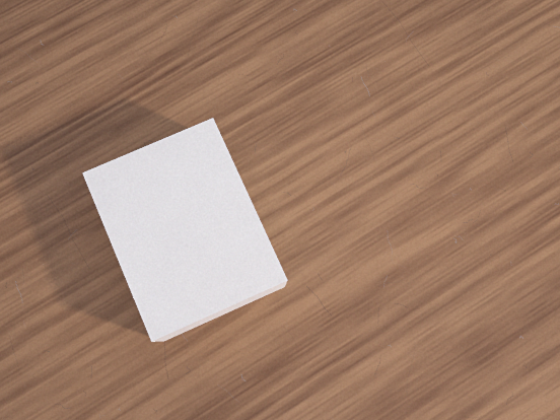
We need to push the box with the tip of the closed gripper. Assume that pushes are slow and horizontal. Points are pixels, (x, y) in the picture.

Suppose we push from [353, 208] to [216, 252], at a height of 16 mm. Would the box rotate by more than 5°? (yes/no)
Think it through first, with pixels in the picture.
In the picture, it goes mostly left.
The center of mass is at [187, 232].
The push's line passes below the center of mass.
Pushing left, below the center of mass, turns it clockwise.
Answer: yes
